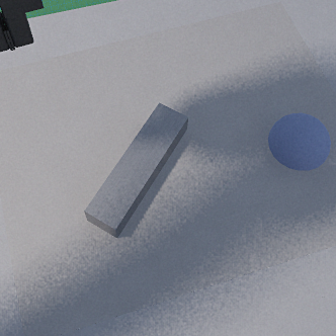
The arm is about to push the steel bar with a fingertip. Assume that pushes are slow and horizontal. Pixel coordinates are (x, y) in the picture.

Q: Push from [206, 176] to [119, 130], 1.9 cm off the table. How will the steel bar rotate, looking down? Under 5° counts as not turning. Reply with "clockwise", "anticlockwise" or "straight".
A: anticlockwise
